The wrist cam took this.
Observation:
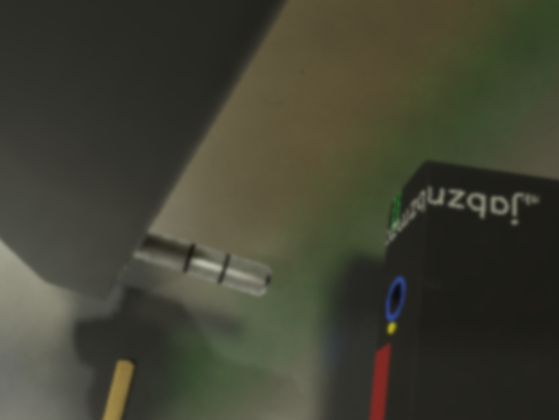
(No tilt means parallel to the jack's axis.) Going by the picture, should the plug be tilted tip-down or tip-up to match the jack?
tip-up
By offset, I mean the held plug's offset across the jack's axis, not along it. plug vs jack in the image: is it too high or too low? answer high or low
low
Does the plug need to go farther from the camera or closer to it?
Closer to the camera, by 3 mm.
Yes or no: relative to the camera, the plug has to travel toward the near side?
Yes
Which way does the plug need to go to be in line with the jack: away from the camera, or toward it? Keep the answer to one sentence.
It needs to go toward the camera.
